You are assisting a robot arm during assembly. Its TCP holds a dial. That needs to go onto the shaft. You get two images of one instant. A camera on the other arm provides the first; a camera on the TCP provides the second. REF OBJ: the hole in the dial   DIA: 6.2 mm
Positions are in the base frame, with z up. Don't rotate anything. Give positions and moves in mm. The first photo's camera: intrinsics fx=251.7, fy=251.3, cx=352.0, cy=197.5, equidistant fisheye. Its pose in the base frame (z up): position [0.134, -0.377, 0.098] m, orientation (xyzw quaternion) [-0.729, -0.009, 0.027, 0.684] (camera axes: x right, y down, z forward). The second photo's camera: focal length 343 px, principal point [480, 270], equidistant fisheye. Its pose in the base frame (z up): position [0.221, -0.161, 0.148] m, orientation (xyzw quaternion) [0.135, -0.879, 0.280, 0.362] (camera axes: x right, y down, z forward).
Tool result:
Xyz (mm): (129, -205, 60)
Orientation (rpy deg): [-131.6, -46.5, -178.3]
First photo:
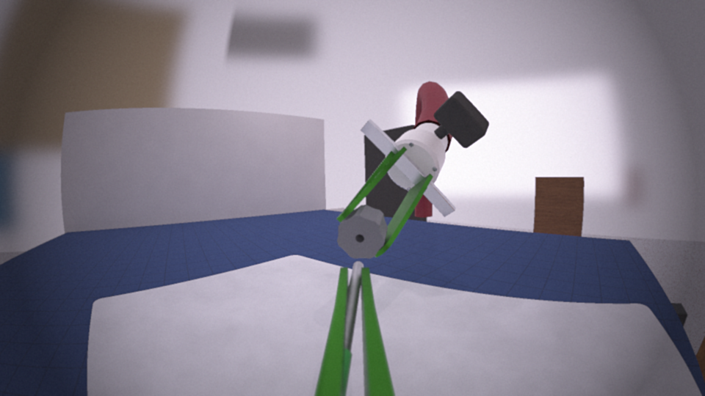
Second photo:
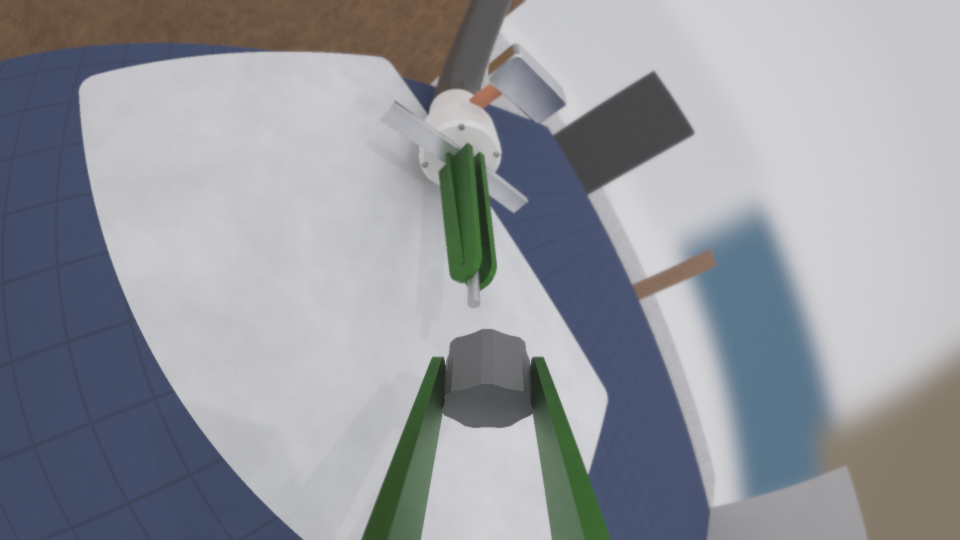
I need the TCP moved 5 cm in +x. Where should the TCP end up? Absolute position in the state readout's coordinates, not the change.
(179, -205, 60)
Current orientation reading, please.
[-131.6, -46.5, -178.3]
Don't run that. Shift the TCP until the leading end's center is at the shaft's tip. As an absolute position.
(129, -233, 50)
